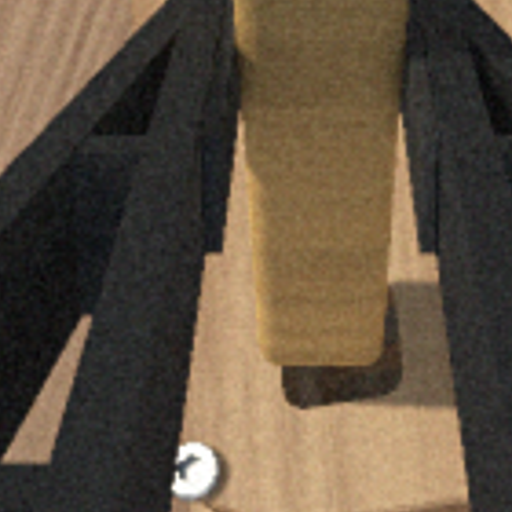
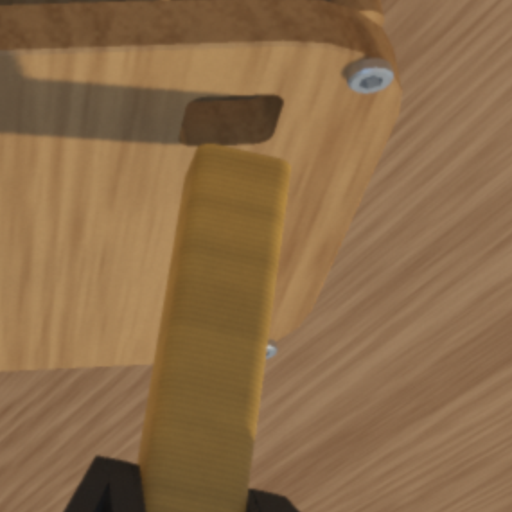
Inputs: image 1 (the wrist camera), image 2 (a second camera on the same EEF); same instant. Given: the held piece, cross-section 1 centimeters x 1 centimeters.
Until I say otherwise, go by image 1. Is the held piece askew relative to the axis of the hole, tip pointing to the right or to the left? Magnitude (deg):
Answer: 14 degrees left
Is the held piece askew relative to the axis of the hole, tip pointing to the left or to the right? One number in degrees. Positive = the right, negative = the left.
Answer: -14
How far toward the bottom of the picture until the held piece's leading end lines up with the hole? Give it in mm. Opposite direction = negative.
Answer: 0.7
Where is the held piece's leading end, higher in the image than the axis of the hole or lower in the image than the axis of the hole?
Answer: Higher
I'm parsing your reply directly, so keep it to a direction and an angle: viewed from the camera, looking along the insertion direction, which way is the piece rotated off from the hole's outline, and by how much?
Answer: clockwise 4°
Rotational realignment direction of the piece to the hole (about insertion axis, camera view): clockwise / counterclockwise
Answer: counterclockwise
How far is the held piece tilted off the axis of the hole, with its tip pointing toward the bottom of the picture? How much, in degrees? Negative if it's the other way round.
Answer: 2
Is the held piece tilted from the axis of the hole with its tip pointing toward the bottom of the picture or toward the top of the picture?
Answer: Down
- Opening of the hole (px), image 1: (339, 343)
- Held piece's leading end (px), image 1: (320, 307)
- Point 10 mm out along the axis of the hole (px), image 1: (309, 296)
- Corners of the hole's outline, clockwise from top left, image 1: (276, 296), (393, 275), (405, 392), (284, 412)
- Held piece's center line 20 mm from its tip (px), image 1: (320, 188)
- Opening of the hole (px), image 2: (230, 121)
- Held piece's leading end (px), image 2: (236, 173)
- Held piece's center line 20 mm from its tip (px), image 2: (210, 346)
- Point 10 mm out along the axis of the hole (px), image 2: (242, 204)
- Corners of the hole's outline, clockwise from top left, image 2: (187, 97), (287, 93), (270, 143), (176, 147)
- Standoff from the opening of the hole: 6.0 mm
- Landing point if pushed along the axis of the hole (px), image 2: (229, 124)
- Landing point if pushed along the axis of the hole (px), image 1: (338, 335)
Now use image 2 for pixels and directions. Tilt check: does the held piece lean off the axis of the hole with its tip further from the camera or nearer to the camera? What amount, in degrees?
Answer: 3 degrees further
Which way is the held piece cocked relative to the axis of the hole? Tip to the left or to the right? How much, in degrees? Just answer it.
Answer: 14 degrees right
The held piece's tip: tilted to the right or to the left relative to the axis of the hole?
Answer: Right
